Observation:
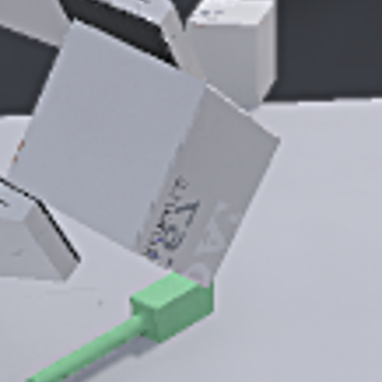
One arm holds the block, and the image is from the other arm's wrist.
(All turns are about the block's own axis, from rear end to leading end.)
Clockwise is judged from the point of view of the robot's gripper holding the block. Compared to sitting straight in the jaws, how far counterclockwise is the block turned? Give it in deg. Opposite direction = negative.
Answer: -20
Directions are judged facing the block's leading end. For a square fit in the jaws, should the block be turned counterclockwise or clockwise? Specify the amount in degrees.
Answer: 20 degrees clockwise
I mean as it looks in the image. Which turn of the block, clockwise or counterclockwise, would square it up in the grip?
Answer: clockwise
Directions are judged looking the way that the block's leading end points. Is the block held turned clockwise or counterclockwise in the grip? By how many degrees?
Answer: 20 degrees clockwise
